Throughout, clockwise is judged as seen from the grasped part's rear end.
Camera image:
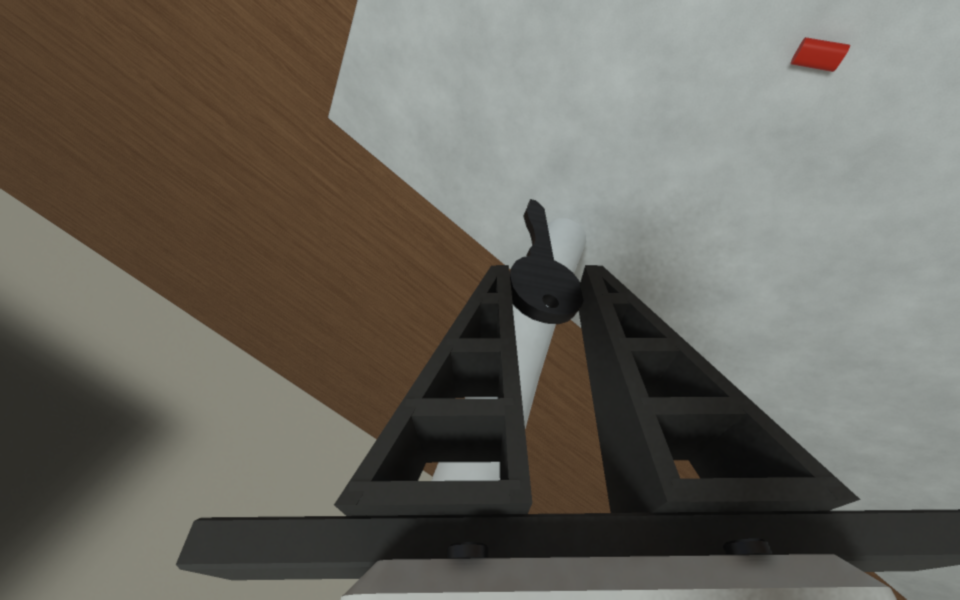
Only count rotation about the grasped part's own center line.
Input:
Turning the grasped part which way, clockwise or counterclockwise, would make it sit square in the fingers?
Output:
counterclockwise
